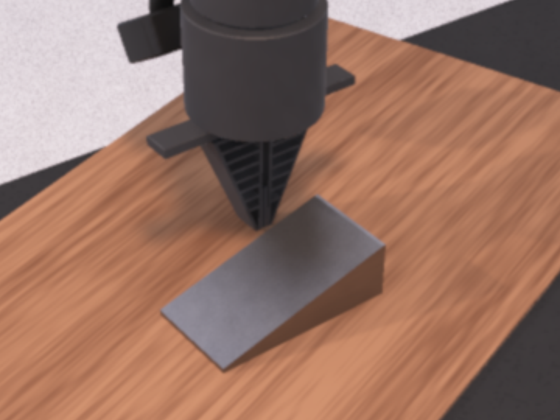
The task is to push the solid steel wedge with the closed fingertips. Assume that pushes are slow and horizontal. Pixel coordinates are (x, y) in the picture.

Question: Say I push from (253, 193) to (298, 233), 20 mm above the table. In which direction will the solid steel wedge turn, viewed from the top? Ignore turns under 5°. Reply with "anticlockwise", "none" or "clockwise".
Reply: clockwise
